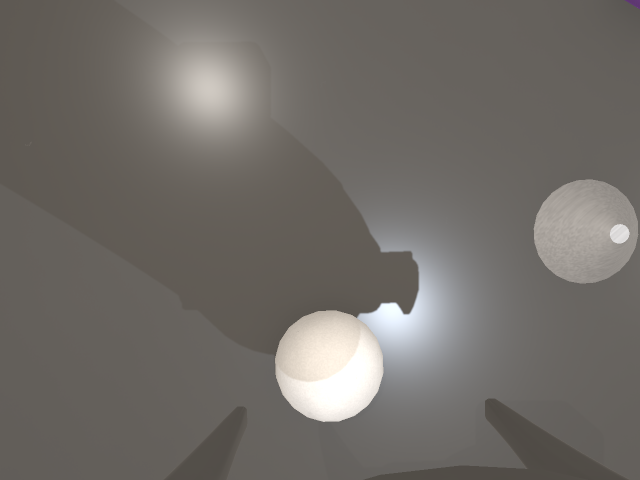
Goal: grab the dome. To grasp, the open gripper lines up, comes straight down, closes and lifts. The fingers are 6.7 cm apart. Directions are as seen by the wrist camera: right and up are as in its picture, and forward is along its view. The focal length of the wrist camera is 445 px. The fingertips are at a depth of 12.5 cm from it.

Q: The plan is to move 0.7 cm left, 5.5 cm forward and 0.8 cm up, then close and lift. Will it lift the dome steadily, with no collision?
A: No
